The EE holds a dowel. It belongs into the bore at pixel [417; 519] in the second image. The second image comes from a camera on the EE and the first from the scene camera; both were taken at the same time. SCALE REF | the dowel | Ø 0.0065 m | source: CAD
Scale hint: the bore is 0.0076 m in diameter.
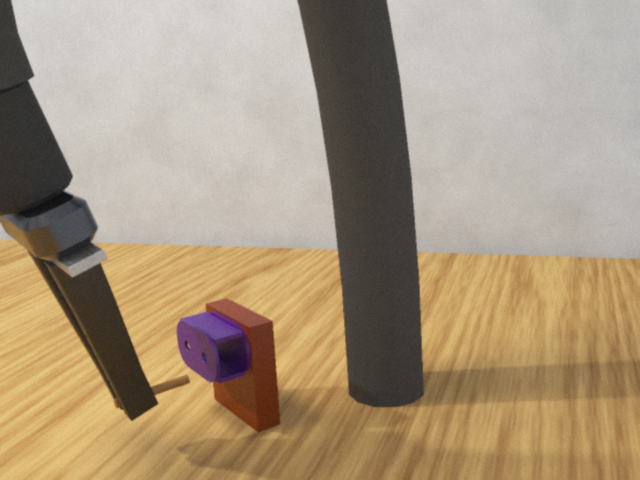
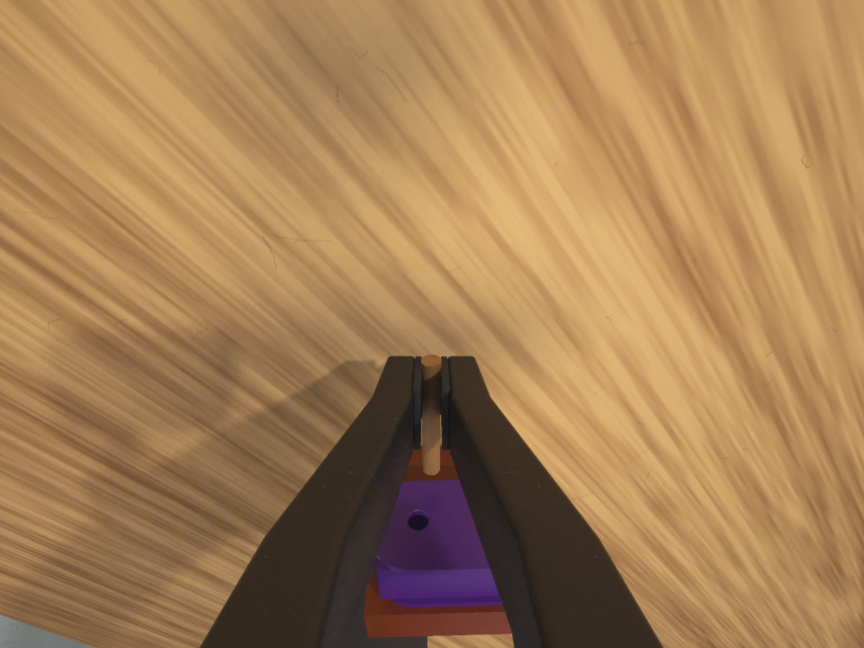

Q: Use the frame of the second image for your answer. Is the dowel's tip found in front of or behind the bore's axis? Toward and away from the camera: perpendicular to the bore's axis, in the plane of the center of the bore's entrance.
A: behind
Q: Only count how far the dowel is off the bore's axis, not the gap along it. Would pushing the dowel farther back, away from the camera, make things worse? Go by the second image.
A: Yes
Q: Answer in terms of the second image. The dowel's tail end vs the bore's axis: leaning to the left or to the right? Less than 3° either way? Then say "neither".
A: neither
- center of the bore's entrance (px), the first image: (204, 357)
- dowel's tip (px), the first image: (187, 378)
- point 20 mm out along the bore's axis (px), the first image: (177, 365)
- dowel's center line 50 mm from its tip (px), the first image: (117, 403)
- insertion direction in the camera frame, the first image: [0.82, -0.18, 0.54]
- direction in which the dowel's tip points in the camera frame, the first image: [0.82, -0.21, 0.52]
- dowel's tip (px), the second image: (431, 468)
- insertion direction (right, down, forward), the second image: [0.00, 0.82, 0.58]
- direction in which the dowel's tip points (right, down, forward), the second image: [0.00, 0.84, 0.55]
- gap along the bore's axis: 11 mm
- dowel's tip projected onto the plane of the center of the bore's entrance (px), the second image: (431, 486)
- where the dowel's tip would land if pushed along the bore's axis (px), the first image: (202, 374)
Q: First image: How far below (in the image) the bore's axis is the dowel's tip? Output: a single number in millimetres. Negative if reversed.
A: 11
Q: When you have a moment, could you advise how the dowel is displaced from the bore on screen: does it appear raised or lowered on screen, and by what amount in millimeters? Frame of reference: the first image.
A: Lowered, 11 mm
